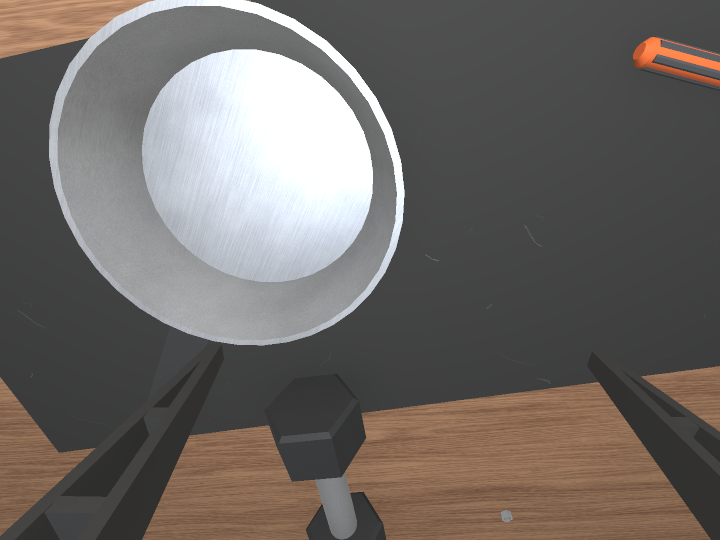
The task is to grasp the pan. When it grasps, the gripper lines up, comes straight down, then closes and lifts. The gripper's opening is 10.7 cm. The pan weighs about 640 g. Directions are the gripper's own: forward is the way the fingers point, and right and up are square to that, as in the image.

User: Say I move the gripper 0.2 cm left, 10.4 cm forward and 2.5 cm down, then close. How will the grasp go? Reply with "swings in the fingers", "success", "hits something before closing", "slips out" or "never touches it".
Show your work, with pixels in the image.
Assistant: Open fingertips: [287, 271] and [474, 275]
Their height above the table: 3.4 cm
Way in: clear.
The fingers overlap it by 2.1 cm from their tips.
Width at the pads: 1.2 cm
Once gripped, the pads press on it about 35° from head-on.
Weight: about 640 g
Center of mass: [249, 196], 7.6 cm horizontally from the middle of where it's gripped
That's more twist than the pads can resist.
Answer: swings in the fingers

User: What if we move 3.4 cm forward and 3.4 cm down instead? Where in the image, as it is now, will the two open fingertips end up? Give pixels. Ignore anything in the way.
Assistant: [262, 367] and [521, 372]

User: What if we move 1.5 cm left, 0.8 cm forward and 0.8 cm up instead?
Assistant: [178, 310] and [532, 317]

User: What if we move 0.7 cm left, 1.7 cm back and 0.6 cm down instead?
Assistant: [176, 412] and [592, 420]

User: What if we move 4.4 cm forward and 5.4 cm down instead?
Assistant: [271, 385] and [503, 389]
